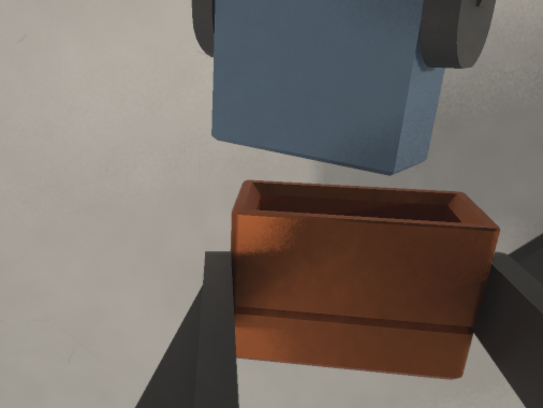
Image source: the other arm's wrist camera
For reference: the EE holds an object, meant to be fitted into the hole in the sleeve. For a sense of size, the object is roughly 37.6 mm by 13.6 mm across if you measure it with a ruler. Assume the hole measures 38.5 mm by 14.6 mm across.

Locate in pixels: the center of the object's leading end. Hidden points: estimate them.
(311, 151)
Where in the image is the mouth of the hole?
(356, 201)
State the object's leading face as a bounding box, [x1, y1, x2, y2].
[217, 133, 419, 175]
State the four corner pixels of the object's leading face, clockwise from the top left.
(217, 140), (254, 133), (419, 163), (390, 175)
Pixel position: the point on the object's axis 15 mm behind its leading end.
(320, 64)
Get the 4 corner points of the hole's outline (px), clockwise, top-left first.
(260, 185), (449, 196), (471, 219), (255, 206)
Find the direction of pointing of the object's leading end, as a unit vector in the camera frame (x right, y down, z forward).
[-0.03, 0.91, 0.41]
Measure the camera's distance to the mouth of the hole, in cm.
10.4 cm
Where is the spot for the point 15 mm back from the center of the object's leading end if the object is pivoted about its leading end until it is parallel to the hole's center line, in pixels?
(319, 64)
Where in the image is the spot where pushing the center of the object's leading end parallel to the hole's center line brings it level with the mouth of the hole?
(306, 202)
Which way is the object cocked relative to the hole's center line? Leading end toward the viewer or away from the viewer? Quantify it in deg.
0 deg
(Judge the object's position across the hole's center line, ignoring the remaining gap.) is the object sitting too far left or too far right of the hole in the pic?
too far left
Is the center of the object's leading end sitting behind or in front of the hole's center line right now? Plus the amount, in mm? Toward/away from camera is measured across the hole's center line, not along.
4 mm in front
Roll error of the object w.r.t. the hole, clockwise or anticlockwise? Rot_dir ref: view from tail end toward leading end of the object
Clockwise
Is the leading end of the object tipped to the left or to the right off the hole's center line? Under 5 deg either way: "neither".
neither
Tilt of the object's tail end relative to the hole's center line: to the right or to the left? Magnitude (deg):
1 deg right
